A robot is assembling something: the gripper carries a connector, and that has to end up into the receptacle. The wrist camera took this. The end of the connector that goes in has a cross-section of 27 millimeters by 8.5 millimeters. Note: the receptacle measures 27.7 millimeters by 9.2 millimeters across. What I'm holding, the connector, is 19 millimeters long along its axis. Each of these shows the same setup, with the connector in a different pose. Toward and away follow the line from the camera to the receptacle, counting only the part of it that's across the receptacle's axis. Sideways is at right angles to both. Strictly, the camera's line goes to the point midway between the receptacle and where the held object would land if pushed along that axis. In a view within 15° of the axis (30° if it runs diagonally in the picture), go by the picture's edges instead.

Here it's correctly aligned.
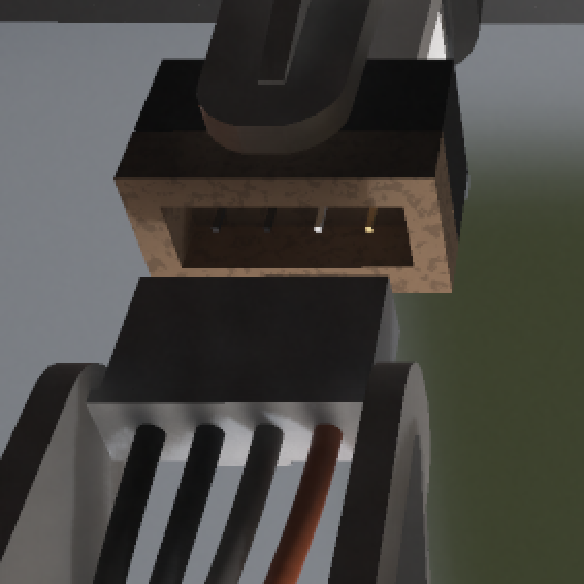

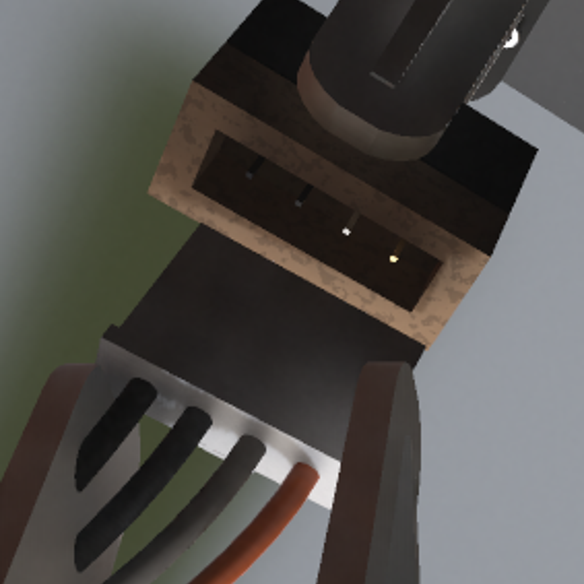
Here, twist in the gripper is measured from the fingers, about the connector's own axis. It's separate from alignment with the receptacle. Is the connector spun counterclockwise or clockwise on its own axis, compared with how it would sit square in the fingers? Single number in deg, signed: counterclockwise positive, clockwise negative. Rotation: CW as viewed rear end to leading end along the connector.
-27
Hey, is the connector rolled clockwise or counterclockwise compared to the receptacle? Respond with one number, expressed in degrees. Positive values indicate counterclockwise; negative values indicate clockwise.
4
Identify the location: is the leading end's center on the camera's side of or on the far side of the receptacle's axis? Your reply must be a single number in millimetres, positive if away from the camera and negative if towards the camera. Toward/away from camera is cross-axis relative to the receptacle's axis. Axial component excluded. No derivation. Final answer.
4.8
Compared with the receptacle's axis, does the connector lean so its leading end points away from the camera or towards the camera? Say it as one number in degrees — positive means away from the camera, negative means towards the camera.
-8
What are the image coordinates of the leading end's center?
(307, 306)
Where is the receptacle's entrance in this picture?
(317, 225)
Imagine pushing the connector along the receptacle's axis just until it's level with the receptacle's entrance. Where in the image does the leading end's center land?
(329, 269)

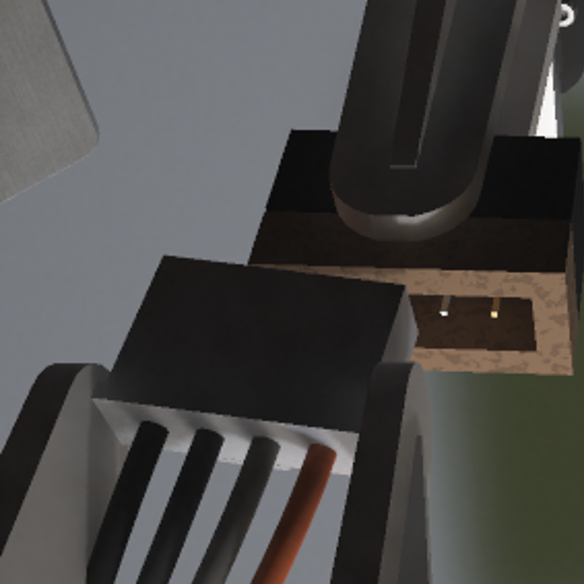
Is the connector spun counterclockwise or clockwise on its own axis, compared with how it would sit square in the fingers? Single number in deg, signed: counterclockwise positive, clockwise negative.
1
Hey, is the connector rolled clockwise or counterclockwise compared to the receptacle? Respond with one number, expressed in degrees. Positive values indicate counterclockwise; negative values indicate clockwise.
0
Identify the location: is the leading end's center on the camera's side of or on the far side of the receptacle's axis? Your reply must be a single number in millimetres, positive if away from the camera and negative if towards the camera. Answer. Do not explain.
-4.4
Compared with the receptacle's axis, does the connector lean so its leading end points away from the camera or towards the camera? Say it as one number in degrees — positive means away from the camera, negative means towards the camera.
-8
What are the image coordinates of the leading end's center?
(293, 292)
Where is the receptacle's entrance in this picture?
(416, 321)
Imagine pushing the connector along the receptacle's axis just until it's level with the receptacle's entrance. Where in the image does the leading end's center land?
(301, 264)

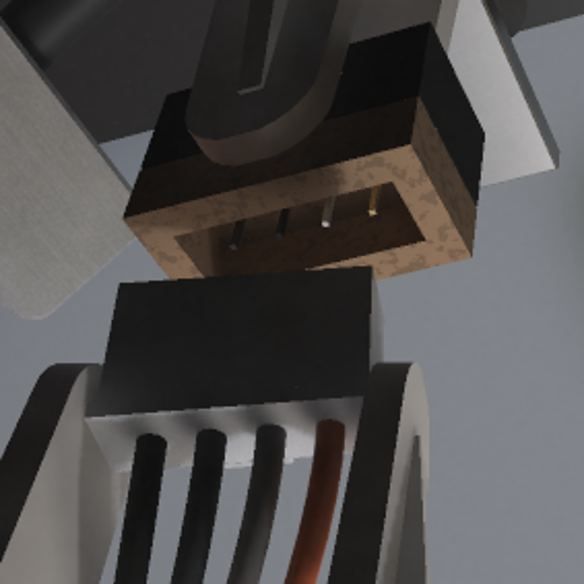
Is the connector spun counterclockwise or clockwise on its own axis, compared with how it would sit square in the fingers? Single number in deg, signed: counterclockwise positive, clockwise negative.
0
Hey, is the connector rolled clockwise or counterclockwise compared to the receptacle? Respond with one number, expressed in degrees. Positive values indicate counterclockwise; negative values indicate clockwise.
-17
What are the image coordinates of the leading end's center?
(255, 299)
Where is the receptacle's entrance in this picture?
(300, 238)
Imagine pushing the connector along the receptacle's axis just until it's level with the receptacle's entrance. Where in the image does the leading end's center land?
(271, 236)

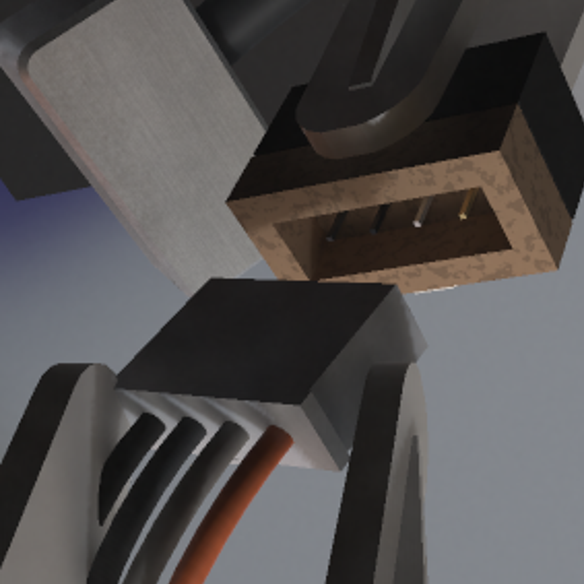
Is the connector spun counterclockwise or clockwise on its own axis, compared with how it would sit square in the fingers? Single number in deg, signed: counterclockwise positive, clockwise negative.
18
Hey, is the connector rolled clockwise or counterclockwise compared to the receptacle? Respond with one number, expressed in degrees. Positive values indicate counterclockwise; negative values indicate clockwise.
-1
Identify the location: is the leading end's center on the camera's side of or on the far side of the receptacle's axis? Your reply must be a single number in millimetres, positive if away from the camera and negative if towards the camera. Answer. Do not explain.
2.2
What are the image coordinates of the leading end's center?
(318, 309)
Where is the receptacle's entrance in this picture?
(391, 236)
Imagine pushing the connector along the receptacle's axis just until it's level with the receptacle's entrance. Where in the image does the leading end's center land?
(354, 233)

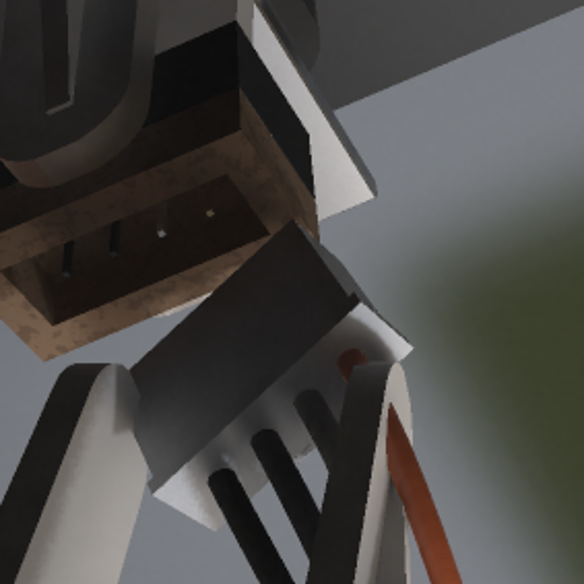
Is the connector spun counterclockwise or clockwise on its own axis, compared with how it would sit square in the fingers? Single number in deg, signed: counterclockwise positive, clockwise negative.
31
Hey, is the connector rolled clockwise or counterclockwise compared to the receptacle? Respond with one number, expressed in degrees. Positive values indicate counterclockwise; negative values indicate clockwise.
11
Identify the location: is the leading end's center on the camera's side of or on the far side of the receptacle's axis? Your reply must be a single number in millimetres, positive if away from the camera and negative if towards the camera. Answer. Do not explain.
2.7
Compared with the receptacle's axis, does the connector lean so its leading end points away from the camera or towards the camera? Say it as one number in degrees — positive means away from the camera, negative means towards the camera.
8
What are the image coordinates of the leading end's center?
(227, 321)
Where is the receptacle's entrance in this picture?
(137, 252)
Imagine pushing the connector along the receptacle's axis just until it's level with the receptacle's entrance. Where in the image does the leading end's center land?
(226, 275)
